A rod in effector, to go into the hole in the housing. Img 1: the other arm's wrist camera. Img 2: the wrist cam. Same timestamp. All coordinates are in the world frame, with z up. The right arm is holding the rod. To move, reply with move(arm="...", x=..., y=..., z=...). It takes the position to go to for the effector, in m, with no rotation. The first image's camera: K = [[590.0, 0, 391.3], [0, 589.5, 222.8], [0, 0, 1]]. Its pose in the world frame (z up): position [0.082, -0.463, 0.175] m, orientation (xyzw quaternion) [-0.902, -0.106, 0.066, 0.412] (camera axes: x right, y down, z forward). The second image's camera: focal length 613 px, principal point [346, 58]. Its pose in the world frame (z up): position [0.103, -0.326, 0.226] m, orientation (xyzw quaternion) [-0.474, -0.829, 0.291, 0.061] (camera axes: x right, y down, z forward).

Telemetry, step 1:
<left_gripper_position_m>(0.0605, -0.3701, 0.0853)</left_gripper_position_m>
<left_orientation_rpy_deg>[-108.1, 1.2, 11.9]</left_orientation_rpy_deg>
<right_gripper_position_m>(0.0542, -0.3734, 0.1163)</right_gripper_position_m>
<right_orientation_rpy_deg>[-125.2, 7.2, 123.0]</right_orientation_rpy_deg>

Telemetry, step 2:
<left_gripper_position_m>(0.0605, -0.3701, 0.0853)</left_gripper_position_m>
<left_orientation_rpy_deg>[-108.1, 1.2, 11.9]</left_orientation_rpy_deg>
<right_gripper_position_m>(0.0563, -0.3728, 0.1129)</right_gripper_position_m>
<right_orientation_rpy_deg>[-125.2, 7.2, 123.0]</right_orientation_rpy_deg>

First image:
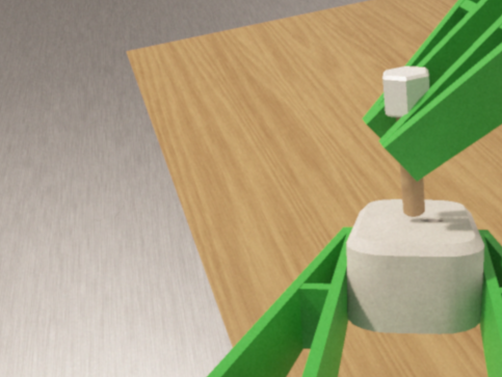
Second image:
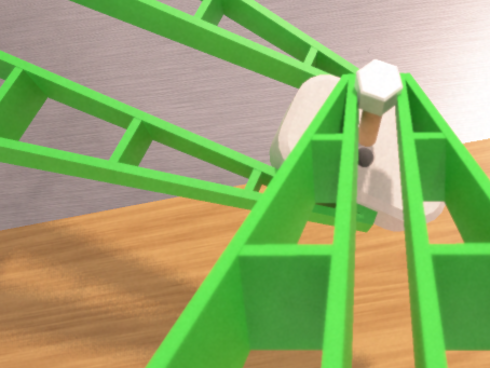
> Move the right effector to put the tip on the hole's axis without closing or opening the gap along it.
move(arm="right", x=0.0596, y=-0.3708, z=0.1122)
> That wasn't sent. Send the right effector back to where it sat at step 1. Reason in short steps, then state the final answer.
Now at (0.0563, -0.3728, 0.1129)
Move by (-0.0021, -0.0006, 0.0034)
x: 0.0563 - 0.0021 = 0.0542
y: -0.3728 - 0.0006 = -0.3734
z: 0.1129 + 0.0034 = 0.1163
Final answer: move(arm="right", x=0.0542, y=-0.3734, z=0.1163)
